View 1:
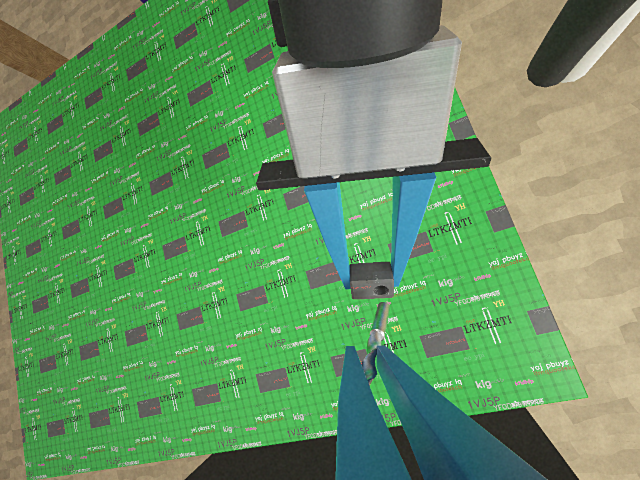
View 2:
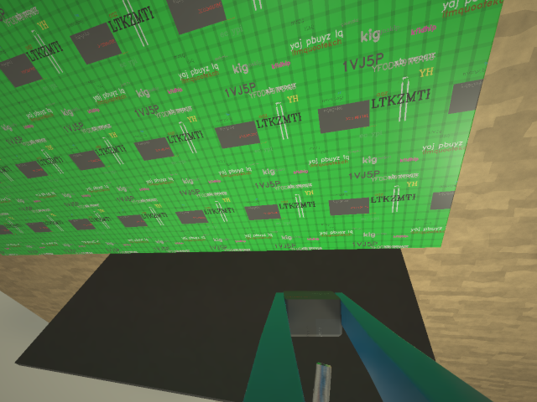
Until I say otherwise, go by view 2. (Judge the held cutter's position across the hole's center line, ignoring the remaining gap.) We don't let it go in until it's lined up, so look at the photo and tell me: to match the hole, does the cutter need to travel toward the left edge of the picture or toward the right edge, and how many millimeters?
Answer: Toward the left edge, 1 mm
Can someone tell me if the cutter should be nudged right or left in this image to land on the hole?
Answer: It should be nudged left.
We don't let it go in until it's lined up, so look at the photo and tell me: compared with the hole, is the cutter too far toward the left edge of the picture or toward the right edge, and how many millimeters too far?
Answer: Toward the right edge, 1 mm
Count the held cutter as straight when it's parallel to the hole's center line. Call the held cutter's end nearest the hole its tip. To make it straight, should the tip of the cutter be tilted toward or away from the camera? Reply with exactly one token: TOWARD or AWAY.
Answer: TOWARD
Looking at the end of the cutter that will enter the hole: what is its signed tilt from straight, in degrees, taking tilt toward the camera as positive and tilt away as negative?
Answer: -24°
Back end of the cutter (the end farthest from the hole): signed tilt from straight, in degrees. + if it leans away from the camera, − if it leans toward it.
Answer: -24°
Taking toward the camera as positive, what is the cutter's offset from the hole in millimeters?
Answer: 3 mm
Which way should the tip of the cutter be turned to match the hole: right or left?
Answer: Left
